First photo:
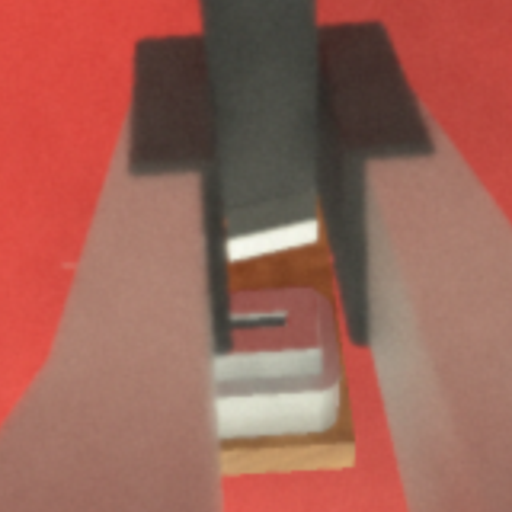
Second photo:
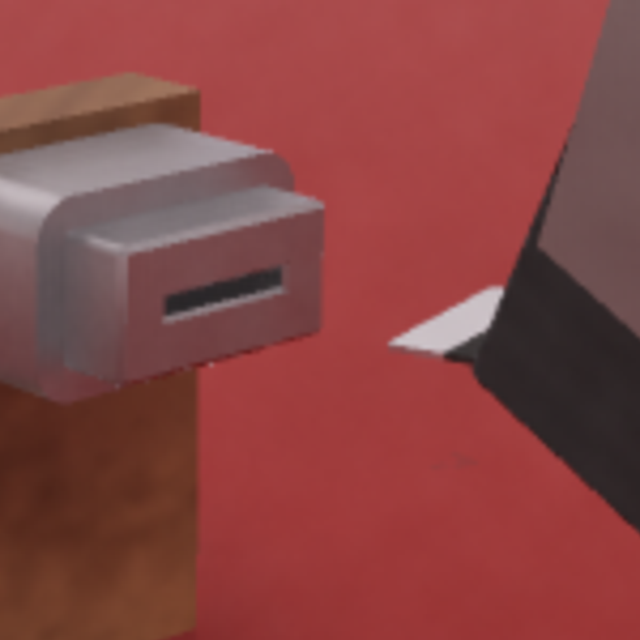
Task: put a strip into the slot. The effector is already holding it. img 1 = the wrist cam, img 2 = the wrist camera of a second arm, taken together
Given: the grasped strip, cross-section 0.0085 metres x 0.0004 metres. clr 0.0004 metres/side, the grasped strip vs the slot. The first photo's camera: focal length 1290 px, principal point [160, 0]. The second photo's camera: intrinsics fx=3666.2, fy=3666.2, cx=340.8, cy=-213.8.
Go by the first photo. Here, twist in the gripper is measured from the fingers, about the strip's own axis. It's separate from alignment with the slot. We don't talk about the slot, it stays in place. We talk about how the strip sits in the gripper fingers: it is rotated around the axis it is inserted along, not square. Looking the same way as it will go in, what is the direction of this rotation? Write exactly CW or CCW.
CCW
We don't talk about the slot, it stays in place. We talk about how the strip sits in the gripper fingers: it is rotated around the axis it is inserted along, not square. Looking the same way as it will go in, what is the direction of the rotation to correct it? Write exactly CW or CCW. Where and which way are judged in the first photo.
CW
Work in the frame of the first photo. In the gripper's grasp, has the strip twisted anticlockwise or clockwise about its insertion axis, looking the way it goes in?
Anticlockwise
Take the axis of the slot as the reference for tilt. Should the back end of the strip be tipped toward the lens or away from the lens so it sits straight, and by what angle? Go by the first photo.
Away from the lens, 5°
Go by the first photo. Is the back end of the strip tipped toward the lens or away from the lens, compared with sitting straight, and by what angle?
Toward the lens, 5°
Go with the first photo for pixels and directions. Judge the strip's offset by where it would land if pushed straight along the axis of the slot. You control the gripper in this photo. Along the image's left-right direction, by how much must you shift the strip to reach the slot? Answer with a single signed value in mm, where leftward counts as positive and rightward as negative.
+3.2 mm
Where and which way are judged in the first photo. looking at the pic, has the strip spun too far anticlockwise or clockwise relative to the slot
anticlockwise
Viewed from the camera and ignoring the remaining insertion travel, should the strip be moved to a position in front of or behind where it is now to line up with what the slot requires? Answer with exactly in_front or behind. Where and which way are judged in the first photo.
behind
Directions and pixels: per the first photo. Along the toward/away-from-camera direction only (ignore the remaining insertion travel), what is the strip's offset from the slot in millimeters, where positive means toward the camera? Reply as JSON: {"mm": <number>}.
{"mm": 3.3}
